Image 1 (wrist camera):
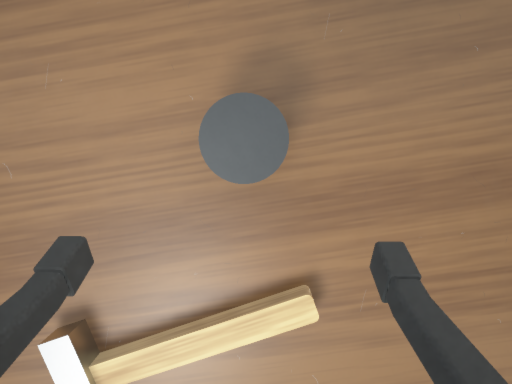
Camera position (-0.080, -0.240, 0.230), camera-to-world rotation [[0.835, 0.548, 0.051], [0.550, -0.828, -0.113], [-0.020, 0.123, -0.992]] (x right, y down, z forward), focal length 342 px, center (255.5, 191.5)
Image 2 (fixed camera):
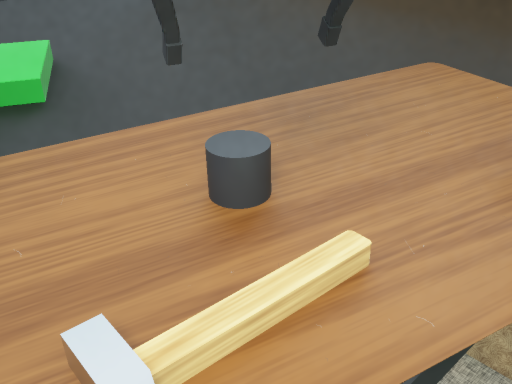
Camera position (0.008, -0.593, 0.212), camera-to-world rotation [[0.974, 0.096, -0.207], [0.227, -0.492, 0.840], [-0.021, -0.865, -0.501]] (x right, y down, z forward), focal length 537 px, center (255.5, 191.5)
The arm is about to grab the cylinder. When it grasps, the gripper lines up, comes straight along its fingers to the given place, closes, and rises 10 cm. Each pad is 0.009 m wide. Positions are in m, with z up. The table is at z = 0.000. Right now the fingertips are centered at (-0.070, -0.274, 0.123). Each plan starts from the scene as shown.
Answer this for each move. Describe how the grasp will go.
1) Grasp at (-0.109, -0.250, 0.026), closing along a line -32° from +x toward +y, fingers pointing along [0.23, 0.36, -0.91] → It slips out as the fingers close.
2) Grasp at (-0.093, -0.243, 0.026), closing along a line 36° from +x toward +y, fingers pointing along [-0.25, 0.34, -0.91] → It's held firmly, and lifts cleanly.
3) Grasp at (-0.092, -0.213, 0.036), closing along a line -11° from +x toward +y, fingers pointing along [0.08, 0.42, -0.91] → It slips out as the fingers close.
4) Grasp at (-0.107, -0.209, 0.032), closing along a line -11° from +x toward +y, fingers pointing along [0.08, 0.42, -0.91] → A finger catches its edge, and pushes it aside.
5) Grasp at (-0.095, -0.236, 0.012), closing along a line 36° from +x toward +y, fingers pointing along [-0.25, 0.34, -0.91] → It's held firmly, and lifts cleanly.
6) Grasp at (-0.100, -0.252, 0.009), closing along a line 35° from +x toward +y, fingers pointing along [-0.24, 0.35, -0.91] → It's held firmly, and lifts cleanly.
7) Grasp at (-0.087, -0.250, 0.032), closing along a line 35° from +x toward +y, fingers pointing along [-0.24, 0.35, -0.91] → It's held firmly, and lifts cleanly.
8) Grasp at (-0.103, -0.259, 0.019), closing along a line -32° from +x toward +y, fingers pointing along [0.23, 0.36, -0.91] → It slips out as the fingers close.
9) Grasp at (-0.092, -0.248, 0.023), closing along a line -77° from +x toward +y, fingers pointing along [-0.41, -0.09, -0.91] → It's held firmly, and lifts cleanly.
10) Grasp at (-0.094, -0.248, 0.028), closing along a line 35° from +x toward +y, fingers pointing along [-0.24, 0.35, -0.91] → It's held firmly, and lifts cleanly.
